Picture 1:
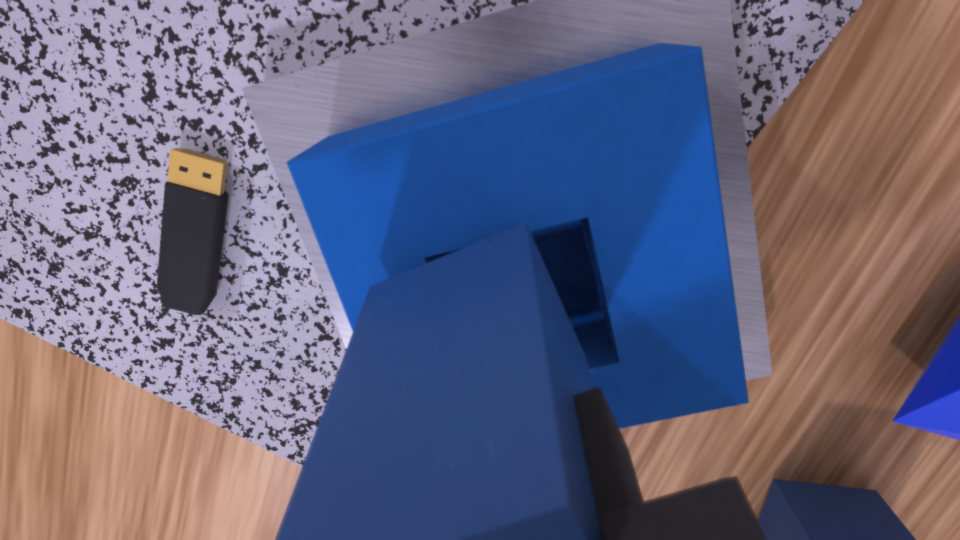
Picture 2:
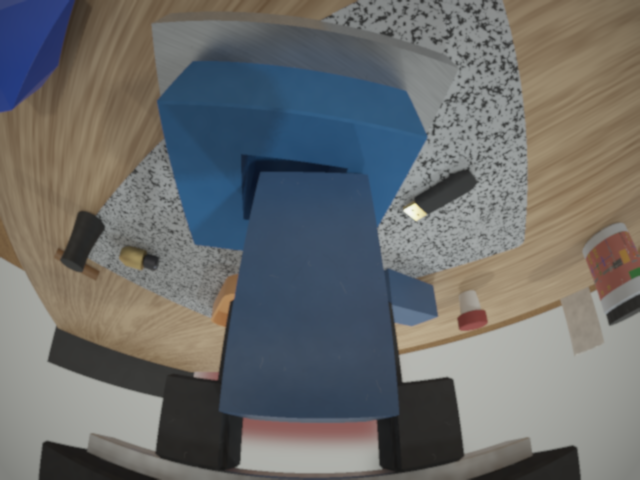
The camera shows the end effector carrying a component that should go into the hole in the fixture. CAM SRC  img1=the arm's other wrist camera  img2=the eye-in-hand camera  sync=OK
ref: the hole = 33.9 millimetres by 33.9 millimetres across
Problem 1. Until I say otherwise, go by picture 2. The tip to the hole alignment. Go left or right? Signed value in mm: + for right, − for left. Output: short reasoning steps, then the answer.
Tip at (313, 210), hole at (289, 196)
Gap along the axis ≈ 3.7 mm
Pushed straight in, it lands at (313, 202)
Its miss has a component of 24.8 px right
Scale that way ≈ 2.81 px/mm
Offset = 24.8 / 2.81 = 8.8 mm
Answer: -8.8
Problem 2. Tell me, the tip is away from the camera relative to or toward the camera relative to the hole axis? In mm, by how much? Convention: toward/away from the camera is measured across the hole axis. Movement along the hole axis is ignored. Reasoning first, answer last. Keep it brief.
Picture 2: tip at (313, 210), hole at (289, 196)
Picture 1: tip at (481, 323), hole at (524, 311)
Let g be the gap along the axis, d the offset away from picture 2's camera, and s the offset to the right in picture 2
s ≈ 8.9 mm
In picture 2 it looks 3.9 mm out along the axis: 0.74 g + 0.67 d - 0.04 s = 3.9
In picture 1 it looks 1.7 mm out along the axis: 0.44 g - 0.87 d + 0.22 s = 1.7
Solving: g = 3.8 mm, d = 2.2 mm
Answer: away, 2.2 mm
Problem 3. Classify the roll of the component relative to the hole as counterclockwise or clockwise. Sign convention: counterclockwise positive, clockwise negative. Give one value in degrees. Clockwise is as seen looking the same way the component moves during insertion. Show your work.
Across its tip, its midline runs from (265, 209) to (360, 211)
Matched to the hole, that would run from (265, 204) to (359, 216)
So it's rolled about 9° counterclockwise
Answer: 9
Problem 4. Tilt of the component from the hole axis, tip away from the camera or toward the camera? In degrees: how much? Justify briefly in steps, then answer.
Tip at (313, 210)
50 mm back along its center line: (310, 352)
If it were straight, that would be at (308, 356)
The difference has a component of 2.9 px toward the camera
At about 0.72 px/mm, that's 2.9 / 0.72 = 4.0 mm
Its back end leans asin(4.0 / 50) = 5° that way, so its tip points away from the camera
Answer: away, 5 degrees
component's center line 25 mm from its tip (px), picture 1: (479, 400)
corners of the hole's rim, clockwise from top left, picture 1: (424, 257), (588, 217), (619, 362), (469, 394)
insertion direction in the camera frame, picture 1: [0.03, -0.37, 0.93]
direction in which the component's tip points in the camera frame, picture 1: [0.01, -0.44, 0.90]
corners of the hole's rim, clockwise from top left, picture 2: (240, 154), (348, 168), (326, 229), (243, 219)
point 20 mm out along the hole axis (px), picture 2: (284, 244)
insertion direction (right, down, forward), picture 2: [0.02, -0.82, 0.57]
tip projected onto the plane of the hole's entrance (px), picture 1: (481, 315)
